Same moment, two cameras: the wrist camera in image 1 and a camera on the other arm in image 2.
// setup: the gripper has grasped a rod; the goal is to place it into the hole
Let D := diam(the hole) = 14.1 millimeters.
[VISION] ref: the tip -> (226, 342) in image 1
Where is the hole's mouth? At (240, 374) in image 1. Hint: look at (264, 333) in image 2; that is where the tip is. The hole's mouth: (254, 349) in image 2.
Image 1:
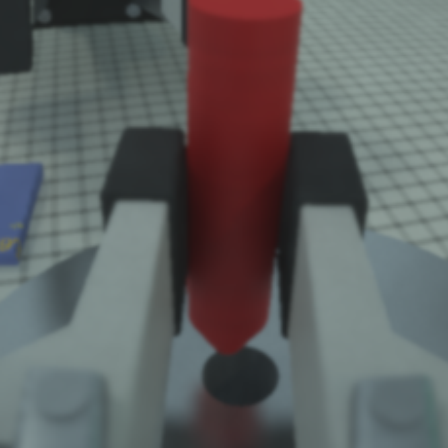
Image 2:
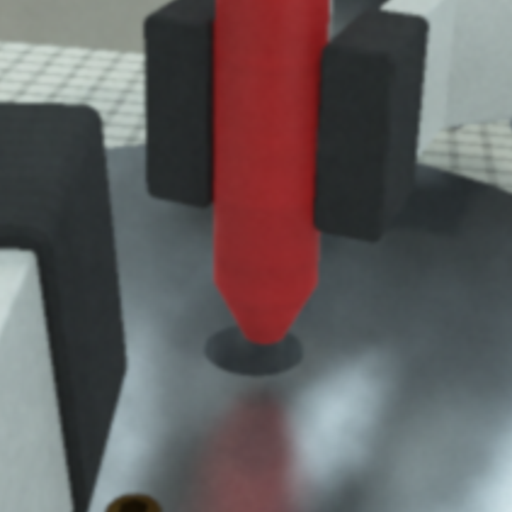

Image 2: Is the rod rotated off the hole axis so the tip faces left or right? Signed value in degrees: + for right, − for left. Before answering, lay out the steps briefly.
Tip at (264, 333)
30 mm back along its center line: (269, 123)
If it were straight, that would be at (275, 124)
The difference has a component of 5.5 px left
At about 7.96 px/mm, that's 5.5 / 7.96 = 0.7 mm
Its top leans asin(0.7 / 30) = 1° that way, so its tip points right
Answer: +1
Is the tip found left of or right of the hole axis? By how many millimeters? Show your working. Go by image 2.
Tip at (264, 333), hole at (254, 349)
Gap along the axis ≈ 5.0 mm
Pushed straight in, it lands at (262, 365)
Its miss has a component of 9.1 px right
Scale that way ≈ 7.21 px/mm
Offset = 9.1 / 7.21 = 1.3 mm
Answer: right, 1.3 mm
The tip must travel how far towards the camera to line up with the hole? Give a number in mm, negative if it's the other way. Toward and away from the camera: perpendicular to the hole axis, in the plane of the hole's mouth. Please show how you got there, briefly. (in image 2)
Image 2: tip at (264, 333), hole at (254, 349)
Image 1: tip at (226, 342), hole at (240, 374)
Let g be the gap along the axis, d the offset away from image 2's camera, and s the offset to the right in image 2
s ≈ 1.3 mm
In image 2 it looks 2.2 mm out along the axis: 0.86 g + 0.51 d = 2.2
In image 1 it looks 5.7 mm out along the axis: 0.6 g - 0.74 d - 0.29 s = 5.7
Solving: g = 5.0 mm, d = -4.1 mm
Answer: -4.1
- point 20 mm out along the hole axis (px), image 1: (243, 299)
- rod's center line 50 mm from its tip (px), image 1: (241, 88)
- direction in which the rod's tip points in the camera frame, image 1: [-0.05, 0.81, 0.58]
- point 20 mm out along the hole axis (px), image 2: (260, 219)
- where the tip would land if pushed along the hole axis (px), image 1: (226, 359)
